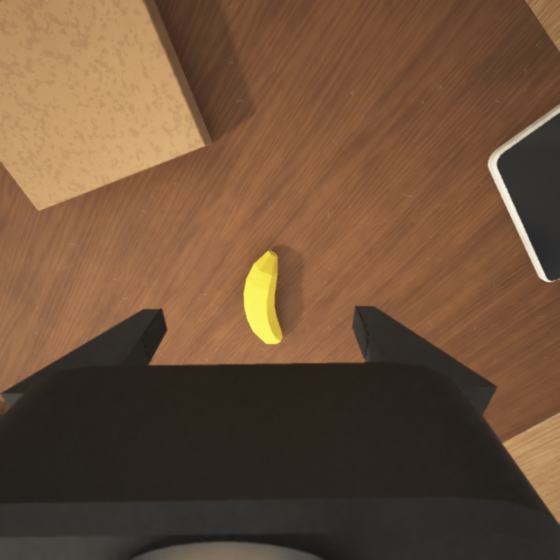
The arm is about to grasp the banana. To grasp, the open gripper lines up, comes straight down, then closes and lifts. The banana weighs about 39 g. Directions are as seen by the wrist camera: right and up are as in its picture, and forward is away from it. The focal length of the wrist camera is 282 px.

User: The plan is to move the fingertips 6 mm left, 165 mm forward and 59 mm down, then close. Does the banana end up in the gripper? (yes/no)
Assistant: no

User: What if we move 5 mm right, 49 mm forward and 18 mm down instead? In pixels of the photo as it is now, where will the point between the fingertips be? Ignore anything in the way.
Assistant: (272, 335)

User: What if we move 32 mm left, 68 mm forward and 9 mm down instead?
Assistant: (222, 317)

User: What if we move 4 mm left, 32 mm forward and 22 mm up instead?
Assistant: (256, 273)
